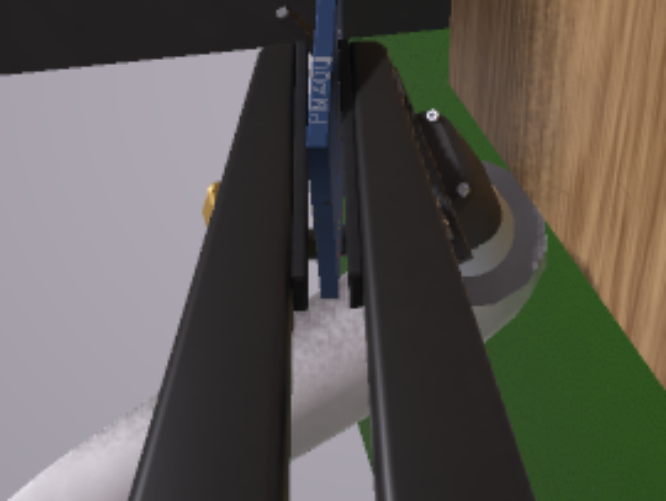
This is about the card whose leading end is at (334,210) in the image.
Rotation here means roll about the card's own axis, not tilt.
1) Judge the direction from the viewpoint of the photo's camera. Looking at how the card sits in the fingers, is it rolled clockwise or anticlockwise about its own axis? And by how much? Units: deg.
Clockwise, 4 deg
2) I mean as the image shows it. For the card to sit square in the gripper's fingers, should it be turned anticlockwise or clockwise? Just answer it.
Anticlockwise
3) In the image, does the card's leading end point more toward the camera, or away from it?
Away
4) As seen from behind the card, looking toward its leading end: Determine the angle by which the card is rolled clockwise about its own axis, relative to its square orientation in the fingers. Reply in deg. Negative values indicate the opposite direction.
4
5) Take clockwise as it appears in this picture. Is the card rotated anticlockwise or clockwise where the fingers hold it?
Clockwise
